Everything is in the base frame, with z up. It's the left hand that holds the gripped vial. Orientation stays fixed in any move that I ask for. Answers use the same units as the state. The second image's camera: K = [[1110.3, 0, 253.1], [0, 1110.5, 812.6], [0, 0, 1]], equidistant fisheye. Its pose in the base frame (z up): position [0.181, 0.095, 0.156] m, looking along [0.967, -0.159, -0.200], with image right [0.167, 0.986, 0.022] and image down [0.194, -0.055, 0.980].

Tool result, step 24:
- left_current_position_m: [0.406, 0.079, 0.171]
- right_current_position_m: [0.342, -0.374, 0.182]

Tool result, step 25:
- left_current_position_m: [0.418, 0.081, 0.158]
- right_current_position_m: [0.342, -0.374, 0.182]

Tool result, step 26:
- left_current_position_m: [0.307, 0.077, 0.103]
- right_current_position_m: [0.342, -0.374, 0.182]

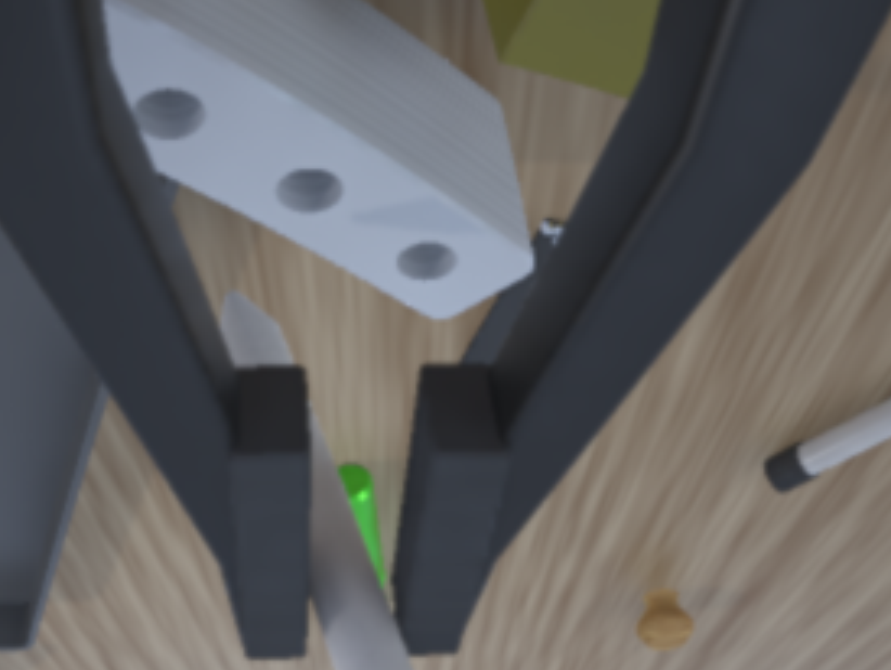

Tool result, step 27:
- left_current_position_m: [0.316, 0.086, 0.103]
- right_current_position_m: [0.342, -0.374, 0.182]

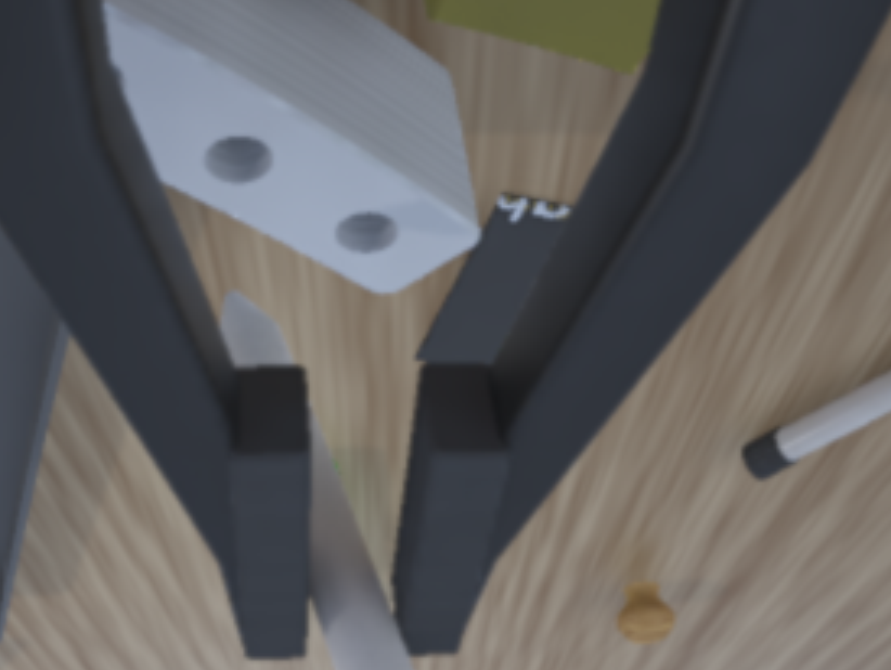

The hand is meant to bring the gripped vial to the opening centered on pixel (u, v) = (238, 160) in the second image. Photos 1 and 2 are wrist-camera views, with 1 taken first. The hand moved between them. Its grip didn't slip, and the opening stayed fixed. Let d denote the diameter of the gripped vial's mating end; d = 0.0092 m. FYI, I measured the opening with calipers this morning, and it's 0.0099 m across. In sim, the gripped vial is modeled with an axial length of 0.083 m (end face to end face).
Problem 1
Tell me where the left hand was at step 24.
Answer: [0.406, 0.079, 0.171]
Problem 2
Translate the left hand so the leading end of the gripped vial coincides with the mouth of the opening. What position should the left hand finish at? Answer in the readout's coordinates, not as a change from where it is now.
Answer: [0.301, 0.090, 0.090]
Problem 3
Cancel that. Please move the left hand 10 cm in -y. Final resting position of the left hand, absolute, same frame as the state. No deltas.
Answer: [0.316, -0.014, 0.103]
